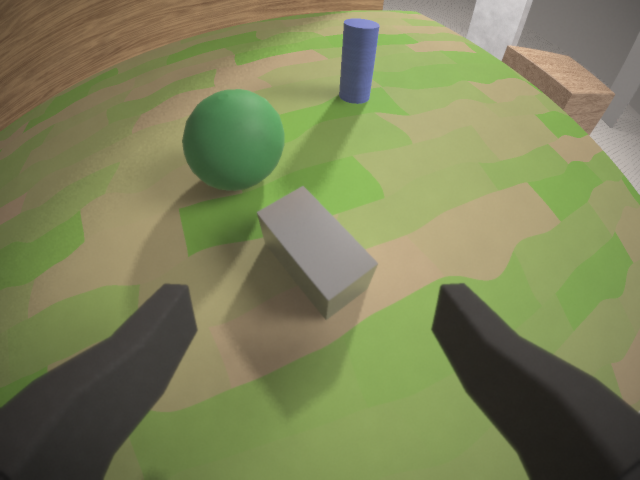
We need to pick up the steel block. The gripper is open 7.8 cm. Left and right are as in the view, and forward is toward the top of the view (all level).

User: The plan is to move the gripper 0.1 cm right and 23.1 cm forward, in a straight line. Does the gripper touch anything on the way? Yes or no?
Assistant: Yes

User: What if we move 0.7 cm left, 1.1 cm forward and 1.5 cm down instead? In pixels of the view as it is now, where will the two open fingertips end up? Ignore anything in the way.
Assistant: (194, 294) and (399, 295)

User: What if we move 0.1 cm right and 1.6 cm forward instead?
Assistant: (203, 265) and (430, 265)

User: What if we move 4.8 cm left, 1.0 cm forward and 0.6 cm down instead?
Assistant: (100, 280) and (287, 288)

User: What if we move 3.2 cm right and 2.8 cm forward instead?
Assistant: (294, 236) and (494, 236)

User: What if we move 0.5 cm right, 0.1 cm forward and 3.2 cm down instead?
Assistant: (231, 332) and (418, 330)

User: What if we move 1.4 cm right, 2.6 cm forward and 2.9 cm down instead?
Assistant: (258, 274) and (432, 273)

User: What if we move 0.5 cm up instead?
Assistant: (187, 304) and (440, 304)
